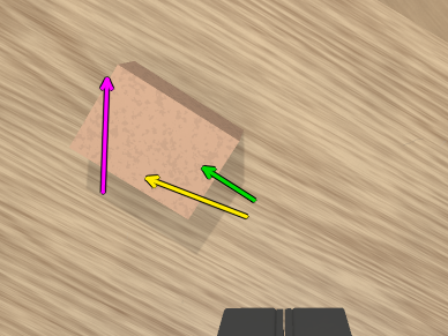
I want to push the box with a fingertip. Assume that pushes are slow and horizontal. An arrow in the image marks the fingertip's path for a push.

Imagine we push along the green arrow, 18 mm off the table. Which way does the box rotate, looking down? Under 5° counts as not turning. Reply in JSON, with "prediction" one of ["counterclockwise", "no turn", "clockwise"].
{"prediction": "no turn"}
